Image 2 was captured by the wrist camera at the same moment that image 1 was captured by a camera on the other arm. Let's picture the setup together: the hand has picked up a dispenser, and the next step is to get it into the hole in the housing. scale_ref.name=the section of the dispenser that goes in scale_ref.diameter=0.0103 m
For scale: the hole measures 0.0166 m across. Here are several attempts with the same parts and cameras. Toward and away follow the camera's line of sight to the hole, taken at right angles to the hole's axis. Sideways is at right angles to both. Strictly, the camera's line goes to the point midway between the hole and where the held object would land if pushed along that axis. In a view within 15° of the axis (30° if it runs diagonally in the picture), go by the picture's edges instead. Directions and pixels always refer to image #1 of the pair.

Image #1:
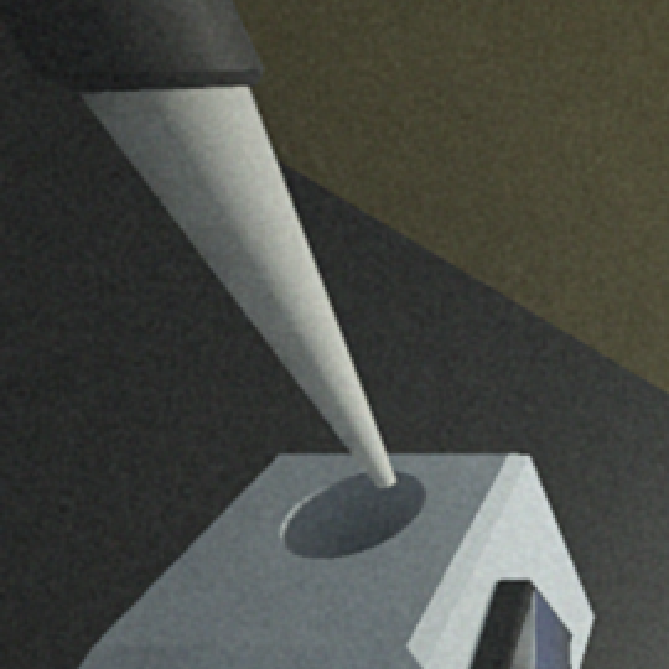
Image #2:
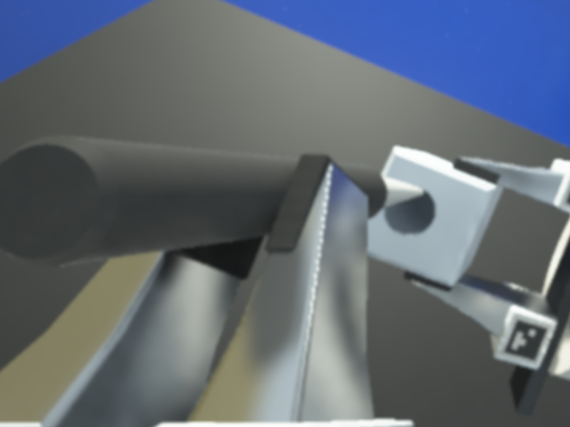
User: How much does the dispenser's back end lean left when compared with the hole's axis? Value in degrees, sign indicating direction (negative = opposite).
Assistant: -4
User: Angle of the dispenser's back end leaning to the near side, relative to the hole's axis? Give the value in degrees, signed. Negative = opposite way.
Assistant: -6
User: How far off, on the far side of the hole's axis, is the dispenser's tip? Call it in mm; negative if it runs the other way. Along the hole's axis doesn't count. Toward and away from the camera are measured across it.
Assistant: -6.6

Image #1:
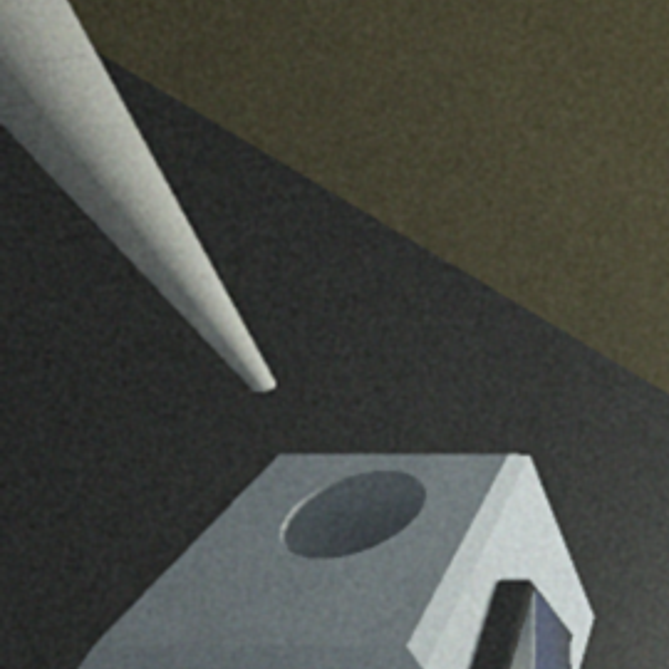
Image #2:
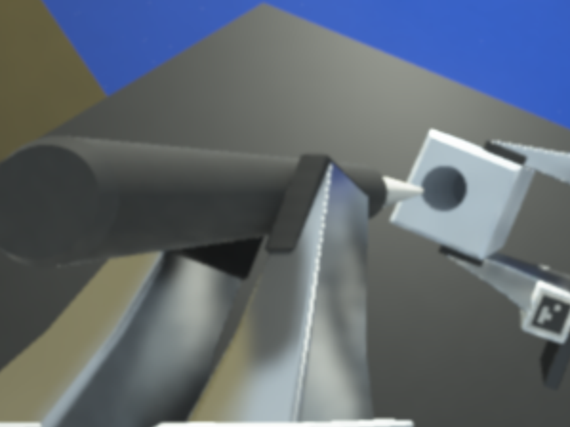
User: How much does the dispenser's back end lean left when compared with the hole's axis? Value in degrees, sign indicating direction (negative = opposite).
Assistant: 0
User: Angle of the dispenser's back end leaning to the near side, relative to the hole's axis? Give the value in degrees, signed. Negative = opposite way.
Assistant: 0
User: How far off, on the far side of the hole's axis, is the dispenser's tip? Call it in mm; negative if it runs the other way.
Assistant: +2.3

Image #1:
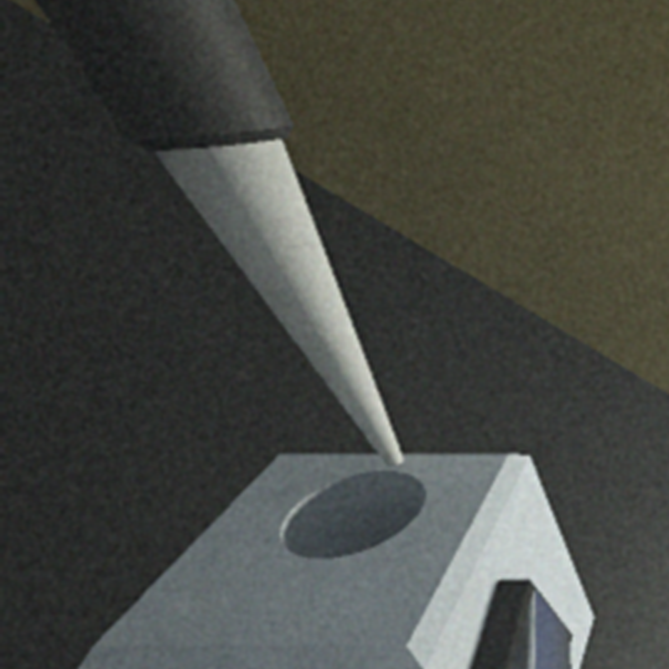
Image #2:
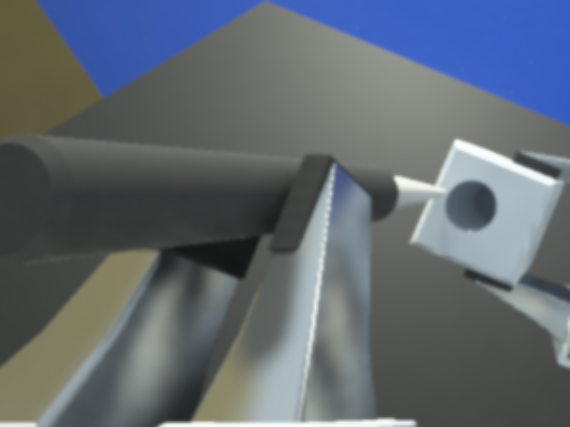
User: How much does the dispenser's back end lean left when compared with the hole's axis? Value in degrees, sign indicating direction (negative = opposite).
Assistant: -3
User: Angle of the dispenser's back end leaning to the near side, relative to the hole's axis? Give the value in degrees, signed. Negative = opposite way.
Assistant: -6
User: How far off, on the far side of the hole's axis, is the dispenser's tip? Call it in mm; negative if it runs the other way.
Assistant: +6.9

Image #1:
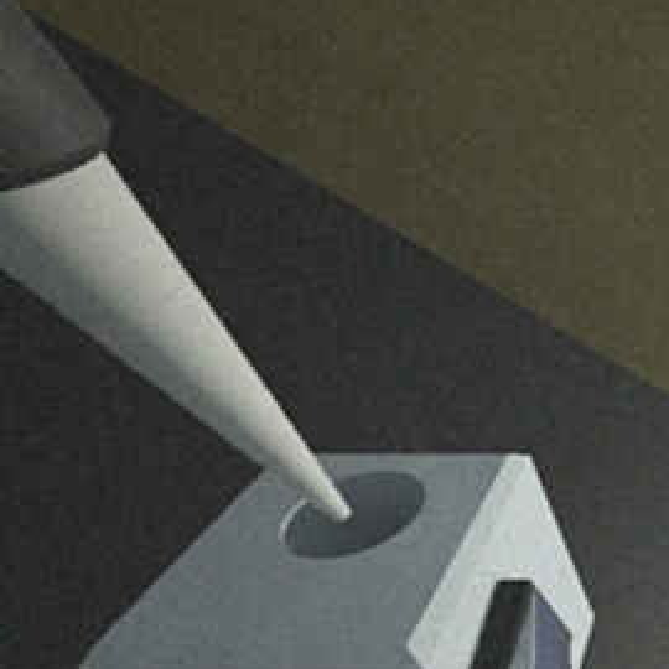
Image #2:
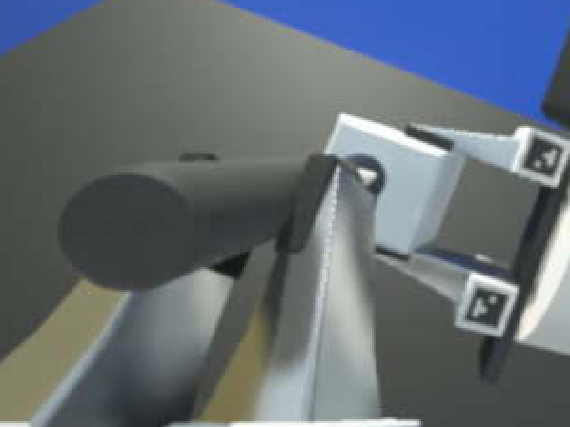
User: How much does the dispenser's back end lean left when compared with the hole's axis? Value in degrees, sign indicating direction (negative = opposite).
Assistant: +5
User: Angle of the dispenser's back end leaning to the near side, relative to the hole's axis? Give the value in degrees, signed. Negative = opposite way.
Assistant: +5
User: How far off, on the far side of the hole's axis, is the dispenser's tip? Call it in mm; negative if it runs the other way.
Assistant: -5.5

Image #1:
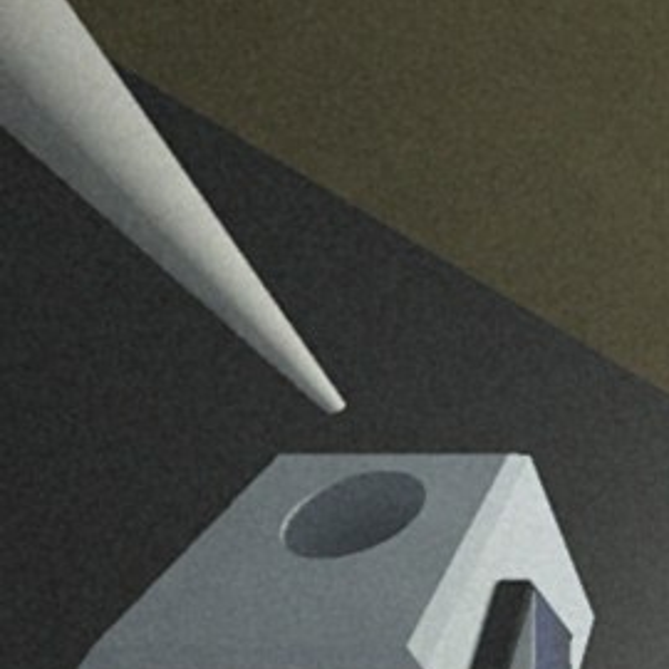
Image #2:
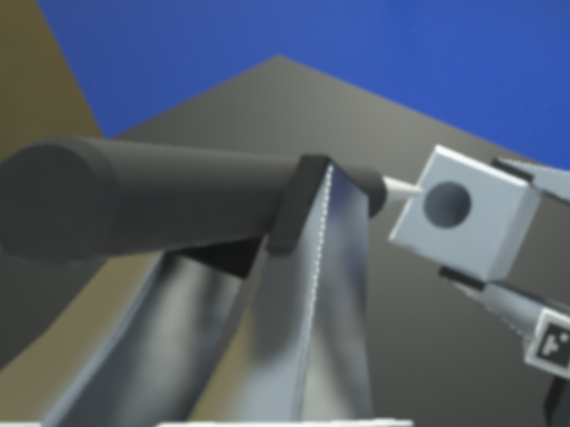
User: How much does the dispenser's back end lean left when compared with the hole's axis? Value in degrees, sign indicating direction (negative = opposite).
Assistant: +9
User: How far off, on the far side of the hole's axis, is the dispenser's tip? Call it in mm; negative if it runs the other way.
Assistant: +4.1
